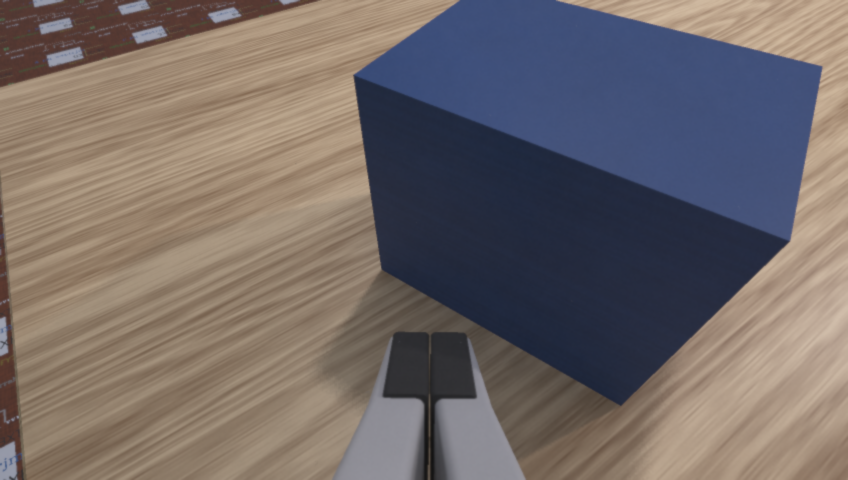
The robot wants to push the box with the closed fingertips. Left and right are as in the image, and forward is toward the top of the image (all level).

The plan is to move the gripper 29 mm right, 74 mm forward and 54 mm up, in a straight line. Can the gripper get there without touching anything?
No.
